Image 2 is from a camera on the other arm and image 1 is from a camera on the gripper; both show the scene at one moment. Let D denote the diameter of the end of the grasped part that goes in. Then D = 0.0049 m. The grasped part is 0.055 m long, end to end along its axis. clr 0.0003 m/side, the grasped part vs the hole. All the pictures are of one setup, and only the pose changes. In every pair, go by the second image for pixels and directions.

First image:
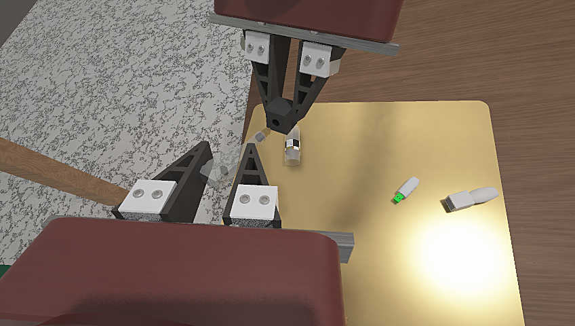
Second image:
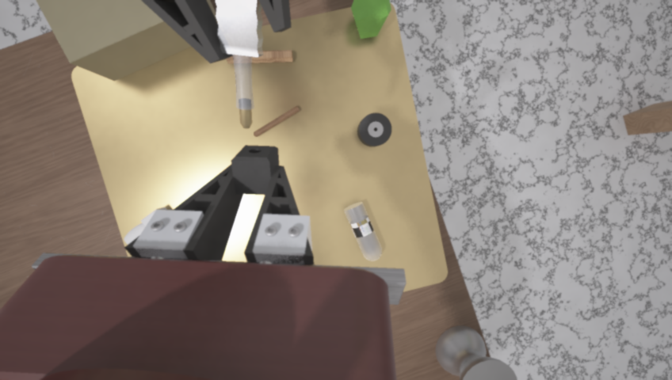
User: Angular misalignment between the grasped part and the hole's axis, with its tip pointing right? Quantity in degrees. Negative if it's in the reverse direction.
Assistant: -3.3
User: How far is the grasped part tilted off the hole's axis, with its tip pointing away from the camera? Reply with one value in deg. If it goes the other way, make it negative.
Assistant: 4.3
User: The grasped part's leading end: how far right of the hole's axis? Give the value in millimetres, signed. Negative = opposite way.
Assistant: -2.5
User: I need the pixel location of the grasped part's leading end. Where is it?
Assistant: [246, 127]

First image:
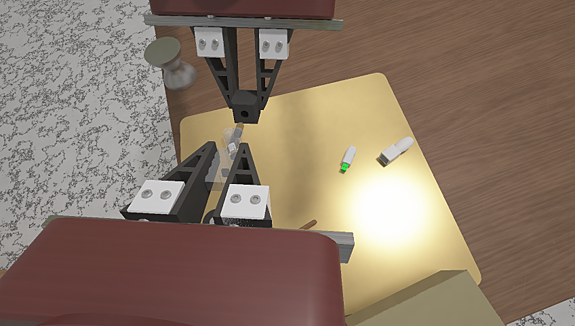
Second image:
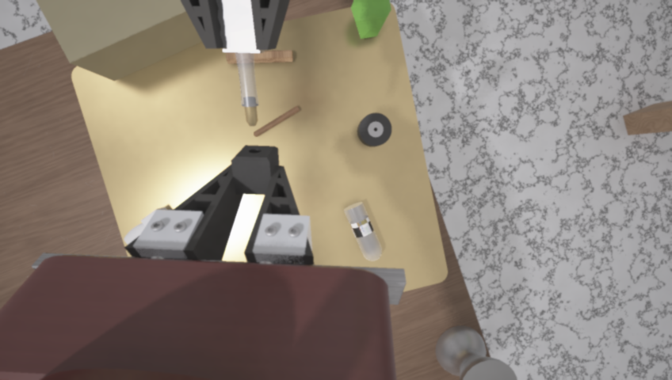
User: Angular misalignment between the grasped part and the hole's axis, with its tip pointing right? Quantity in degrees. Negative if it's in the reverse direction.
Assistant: 0.0
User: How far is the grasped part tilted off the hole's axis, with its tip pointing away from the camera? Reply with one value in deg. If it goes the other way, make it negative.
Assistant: 0.0
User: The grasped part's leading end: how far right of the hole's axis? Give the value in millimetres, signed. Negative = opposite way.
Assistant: 0.1
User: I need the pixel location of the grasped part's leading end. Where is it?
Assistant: [252, 125]

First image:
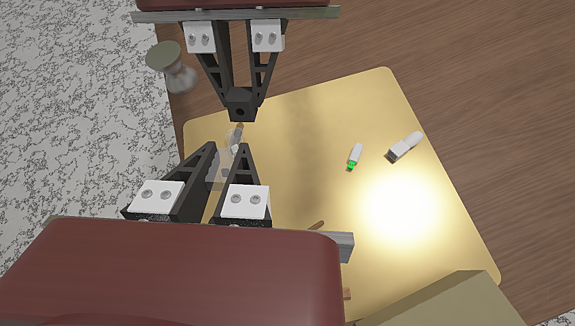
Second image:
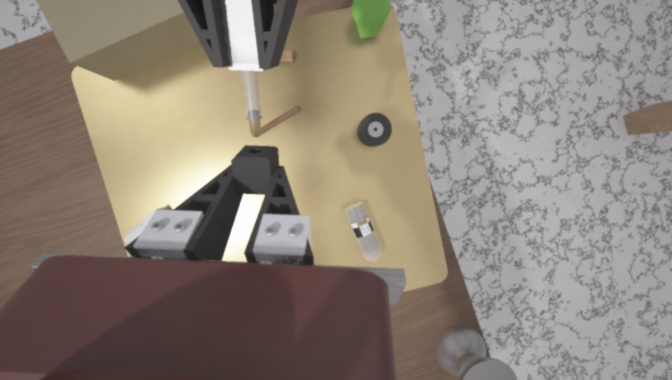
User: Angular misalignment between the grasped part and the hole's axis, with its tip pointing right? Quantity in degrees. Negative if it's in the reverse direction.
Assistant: 0.0
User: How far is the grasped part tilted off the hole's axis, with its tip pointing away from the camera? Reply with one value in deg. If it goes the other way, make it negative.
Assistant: 0.0
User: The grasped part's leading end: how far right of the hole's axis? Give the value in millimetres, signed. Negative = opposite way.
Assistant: 1.2
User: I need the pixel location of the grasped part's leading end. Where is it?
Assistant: [256, 136]
